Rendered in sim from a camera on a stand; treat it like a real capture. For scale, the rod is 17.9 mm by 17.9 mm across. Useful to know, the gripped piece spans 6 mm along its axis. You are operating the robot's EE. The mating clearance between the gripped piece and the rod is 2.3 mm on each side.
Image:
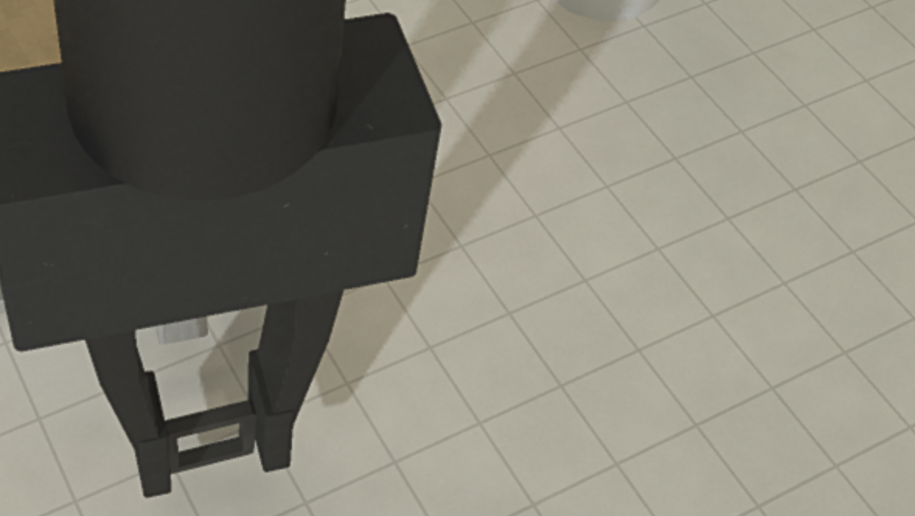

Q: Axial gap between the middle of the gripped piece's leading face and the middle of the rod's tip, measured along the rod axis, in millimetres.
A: 39.0 mm
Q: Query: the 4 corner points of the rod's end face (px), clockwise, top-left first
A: [162, 321], [203, 313], [204, 336], [163, 344]
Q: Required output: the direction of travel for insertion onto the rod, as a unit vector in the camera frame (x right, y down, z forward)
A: [-0.25, -0.74, 0.63]
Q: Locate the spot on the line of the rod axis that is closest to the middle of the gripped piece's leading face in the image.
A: [206, 425]
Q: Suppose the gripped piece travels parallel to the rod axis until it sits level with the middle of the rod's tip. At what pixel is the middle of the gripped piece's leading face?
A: [184, 334]
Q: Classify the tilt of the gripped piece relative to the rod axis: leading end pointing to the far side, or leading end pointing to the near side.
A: near side
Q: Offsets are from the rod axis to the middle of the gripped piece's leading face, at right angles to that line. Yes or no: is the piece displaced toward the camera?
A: No
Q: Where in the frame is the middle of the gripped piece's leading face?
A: [207, 429]
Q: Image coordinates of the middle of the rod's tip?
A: [183, 329]
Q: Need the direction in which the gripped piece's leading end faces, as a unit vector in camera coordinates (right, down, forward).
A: [-0.29, -0.77, 0.57]
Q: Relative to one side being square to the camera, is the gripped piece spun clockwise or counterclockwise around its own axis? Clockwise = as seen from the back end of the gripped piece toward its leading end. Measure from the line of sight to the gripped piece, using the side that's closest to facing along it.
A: clockwise
